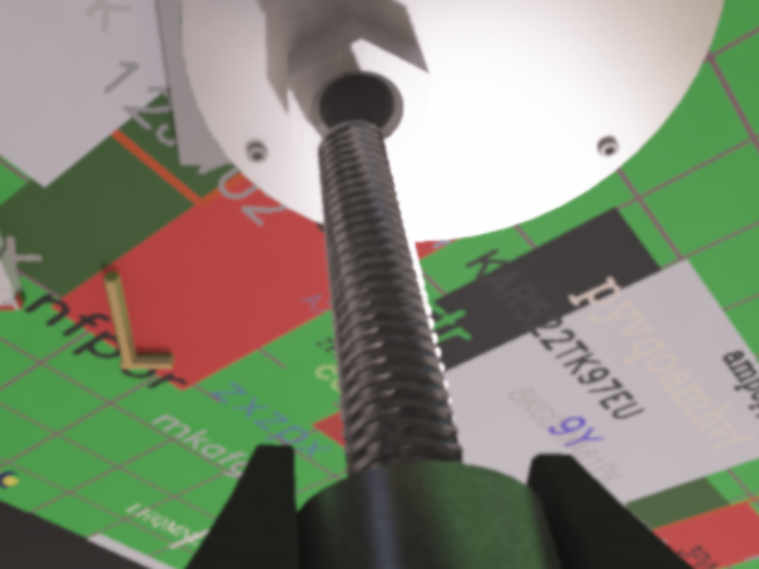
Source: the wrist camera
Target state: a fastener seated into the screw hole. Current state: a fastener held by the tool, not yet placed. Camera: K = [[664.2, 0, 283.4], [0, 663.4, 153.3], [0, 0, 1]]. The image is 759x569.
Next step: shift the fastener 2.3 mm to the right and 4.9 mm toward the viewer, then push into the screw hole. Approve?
Yes. It's already straight, so go ahead.

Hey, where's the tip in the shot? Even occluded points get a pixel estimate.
(352, 148)

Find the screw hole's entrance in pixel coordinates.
(357, 111)

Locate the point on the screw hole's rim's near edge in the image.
(352, 78)

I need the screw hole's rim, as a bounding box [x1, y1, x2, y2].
[319, 78, 395, 142]

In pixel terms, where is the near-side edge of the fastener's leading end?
(348, 121)

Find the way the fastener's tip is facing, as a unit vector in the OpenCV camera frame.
[-0.01, -0.59, 0.81]

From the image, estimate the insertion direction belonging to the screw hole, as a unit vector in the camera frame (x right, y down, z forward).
[0.00, -0.59, 0.81]

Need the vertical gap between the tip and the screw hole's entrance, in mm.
6.8 mm

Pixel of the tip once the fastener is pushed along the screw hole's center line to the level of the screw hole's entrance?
(350, 131)

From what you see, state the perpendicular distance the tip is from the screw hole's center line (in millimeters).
5.5 mm
